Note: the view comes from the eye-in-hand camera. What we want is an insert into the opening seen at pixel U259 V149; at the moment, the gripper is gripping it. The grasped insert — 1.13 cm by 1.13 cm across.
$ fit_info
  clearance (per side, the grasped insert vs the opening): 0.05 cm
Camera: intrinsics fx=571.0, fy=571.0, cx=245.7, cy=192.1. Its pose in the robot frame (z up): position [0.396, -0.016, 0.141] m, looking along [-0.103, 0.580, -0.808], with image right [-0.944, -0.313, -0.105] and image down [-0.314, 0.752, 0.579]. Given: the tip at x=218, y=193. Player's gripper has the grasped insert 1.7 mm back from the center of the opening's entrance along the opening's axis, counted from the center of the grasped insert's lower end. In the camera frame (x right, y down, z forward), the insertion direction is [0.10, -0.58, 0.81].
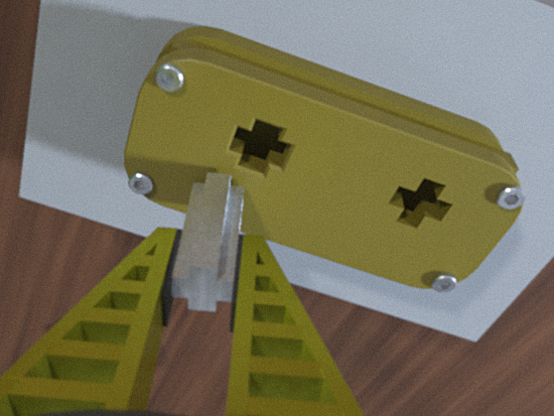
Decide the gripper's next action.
Swing the insert's back end 3° left, pivoting on its tip. Roll it 15° clockwise, as seen from its back end. Shift the insert 7 mm right and 13 mm towards the camera. Then push it straight in.
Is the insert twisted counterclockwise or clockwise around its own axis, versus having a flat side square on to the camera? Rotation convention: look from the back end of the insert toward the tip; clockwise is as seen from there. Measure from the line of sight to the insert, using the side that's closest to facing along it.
counterclockwise
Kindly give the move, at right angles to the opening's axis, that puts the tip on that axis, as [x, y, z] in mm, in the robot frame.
[-5.0, -13.6, 0.0]
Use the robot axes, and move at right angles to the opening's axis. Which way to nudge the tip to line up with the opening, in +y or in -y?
-y
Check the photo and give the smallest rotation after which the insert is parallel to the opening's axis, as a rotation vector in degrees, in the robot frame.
[0, 3, 0]
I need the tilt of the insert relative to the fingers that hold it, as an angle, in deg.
0°
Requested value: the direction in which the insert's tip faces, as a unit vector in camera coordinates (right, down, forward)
[0.06, -0.59, 0.80]
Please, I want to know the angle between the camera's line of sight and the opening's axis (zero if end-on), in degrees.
32°
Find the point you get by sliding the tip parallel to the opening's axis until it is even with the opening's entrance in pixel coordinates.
x=219, y=189
